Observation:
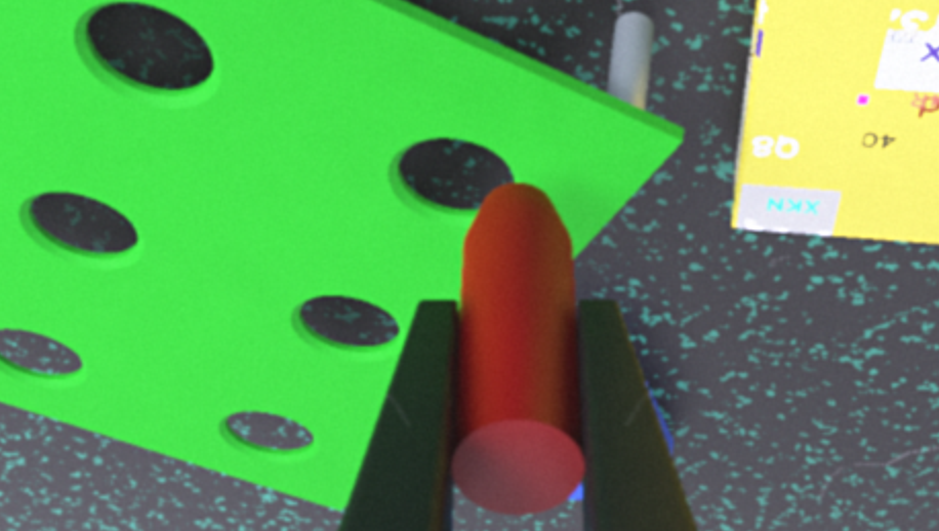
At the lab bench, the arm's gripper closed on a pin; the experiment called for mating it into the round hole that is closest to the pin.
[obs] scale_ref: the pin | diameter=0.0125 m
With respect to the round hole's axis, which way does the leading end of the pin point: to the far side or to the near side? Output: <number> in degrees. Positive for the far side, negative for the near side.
18
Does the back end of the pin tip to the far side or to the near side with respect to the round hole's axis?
Near side
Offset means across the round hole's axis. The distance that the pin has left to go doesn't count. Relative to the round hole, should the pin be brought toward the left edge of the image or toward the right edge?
It should be brought toward the left edge.
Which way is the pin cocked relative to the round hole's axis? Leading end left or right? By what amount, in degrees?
5 deg left
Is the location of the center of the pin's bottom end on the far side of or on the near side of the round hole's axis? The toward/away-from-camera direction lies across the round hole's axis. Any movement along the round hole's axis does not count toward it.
Near side
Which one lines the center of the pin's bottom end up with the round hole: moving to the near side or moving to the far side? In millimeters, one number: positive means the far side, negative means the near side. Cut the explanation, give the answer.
11.4
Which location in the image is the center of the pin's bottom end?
(517, 213)
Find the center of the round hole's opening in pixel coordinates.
(455, 184)
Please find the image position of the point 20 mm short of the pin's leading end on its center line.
(517, 318)
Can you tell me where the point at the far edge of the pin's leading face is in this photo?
(512, 243)
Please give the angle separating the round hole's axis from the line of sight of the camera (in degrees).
51
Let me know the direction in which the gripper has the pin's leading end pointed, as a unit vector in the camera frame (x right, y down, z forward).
[-0.02, -0.65, 0.76]
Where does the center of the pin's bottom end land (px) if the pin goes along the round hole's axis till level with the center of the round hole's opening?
(530, 137)
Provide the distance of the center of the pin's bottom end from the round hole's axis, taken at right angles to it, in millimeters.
14.0
